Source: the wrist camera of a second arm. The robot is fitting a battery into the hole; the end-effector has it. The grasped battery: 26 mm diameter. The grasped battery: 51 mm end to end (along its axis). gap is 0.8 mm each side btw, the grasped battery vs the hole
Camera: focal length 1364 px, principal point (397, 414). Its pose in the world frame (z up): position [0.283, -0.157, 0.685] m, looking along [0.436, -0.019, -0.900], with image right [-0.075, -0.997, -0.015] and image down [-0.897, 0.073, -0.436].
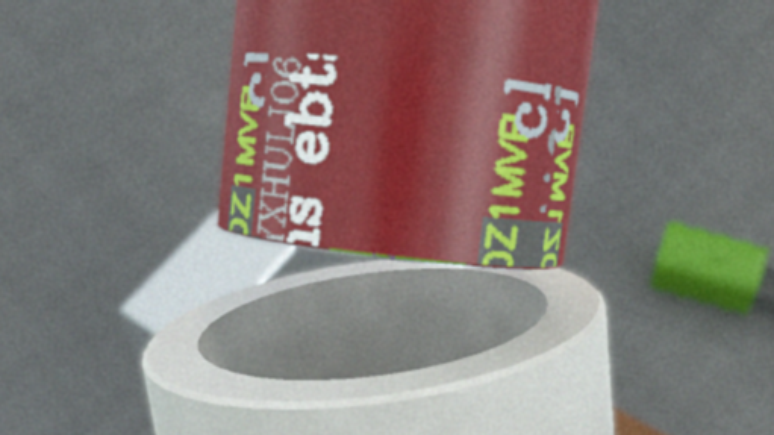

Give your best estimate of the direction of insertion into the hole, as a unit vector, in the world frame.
[-0.68, -0.05, -0.73]
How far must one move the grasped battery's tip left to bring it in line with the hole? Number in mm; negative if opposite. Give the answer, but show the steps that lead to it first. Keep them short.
Tip at (389, 248), hole at (372, 318)
Gap along the axis ≈ 6.1 mm
Pushed straight in, it lands at (399, 325)
Its miss has a component of 25.9 px right
Scale that way ≈ 12.88 px/mm
Offset = 25.9 / 12.88 = 2.0 mm
=> 2.0
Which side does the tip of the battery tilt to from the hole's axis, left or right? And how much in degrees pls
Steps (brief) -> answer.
Tip at (389, 248)
10 mm back along its center line: (404, 113)
If it were straight, that would be at (373, 114)
The difference has a component of 32.0 px right
At about 13.68 px/mm, that's 32.0 / 13.68 = 2.3 mm
Its rear end leans asin(2.3 / 10) = 13° that way, so its tip points left
=> 13 degrees left
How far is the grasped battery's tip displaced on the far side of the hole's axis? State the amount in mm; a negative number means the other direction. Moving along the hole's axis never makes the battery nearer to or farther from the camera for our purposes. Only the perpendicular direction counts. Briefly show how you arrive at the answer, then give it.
Tip at (389, 248), hole at (372, 318)
Gap along the axis ≈ 6.1 mm
Pushed straight in, it lands at (399, 325)
Its miss has a component of 10.6 px closer to the camera
Scale that way ≈ 3.8 px/mm
Offset = 10.6 / 3.8 = 2.8 mm
=> -2.8
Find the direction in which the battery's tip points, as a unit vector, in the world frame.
[-0.79, 0.18, -0.59]
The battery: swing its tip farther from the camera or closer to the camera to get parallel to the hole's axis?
farther
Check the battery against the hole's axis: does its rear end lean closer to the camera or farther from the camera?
farther
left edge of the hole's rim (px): (198, 340)
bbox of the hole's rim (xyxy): [197, 268, 547, 380]
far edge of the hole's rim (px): (367, 272)
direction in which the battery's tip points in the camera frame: [-0.11, 0.98, 0.18]
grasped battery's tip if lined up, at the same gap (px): (362, 243)
